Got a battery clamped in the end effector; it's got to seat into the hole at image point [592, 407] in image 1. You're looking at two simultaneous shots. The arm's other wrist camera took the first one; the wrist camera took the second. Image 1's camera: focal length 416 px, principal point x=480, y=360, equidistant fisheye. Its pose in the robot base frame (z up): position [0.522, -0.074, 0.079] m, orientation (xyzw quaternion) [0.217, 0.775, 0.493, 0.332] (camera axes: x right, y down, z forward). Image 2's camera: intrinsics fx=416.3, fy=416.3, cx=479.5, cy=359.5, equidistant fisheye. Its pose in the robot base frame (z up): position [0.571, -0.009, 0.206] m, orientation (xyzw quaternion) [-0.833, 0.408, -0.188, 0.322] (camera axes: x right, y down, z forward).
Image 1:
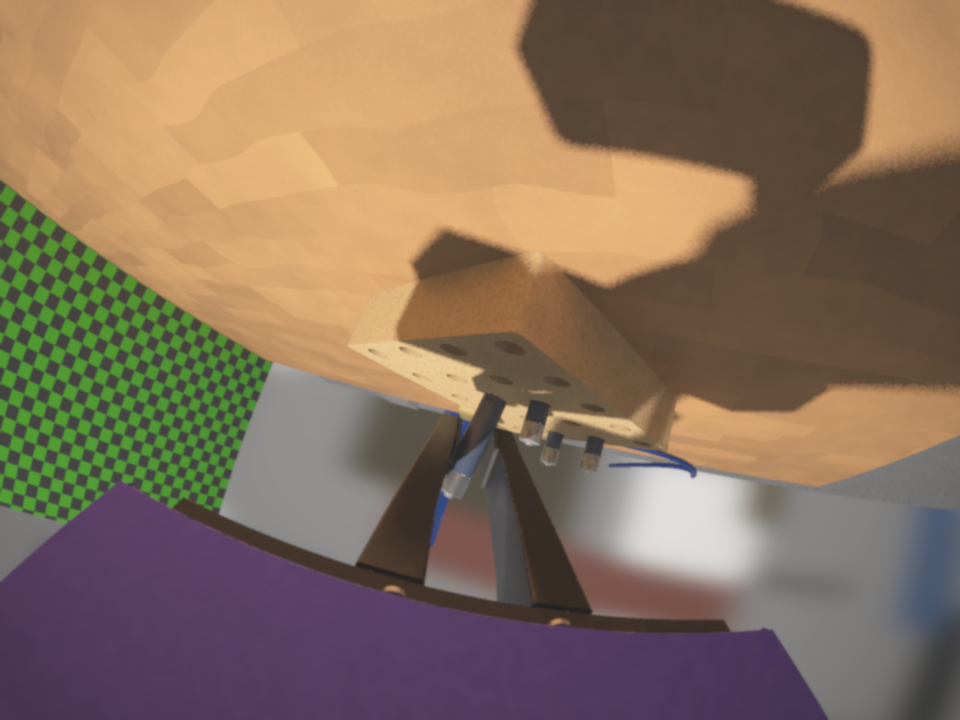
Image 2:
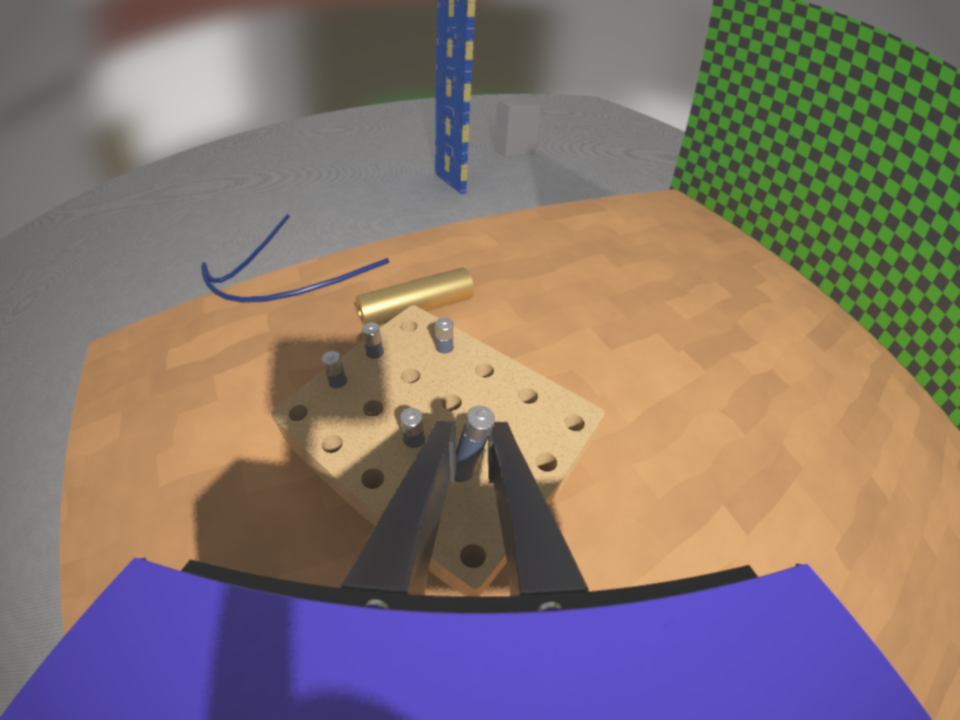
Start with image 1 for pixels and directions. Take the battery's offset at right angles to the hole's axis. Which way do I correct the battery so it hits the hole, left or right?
right

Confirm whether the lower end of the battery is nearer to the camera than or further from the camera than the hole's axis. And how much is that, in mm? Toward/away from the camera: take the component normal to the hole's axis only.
9 mm nearer

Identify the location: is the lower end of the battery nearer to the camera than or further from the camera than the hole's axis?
Nearer

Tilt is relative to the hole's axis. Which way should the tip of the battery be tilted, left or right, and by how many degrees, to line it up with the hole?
Left, 8 degrees

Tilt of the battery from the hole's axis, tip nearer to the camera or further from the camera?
Further

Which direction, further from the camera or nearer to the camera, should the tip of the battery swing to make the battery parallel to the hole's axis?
Nearer
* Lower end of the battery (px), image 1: x=495, y=398
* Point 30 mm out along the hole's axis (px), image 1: x=575, y=474
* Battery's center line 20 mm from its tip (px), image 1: x=475, y=441
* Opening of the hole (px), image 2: x=372, y=478
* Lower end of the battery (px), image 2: x=462, y=471
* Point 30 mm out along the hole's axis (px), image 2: x=361, y=445
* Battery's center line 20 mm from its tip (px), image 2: x=470, y=449
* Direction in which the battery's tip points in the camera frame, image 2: [-0.19, 0.67, 0.72]
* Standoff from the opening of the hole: 9 mm
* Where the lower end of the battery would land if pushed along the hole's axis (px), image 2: x=462, y=480
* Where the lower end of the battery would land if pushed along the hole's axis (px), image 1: x=502, y=377

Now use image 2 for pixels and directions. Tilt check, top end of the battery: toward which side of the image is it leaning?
Right
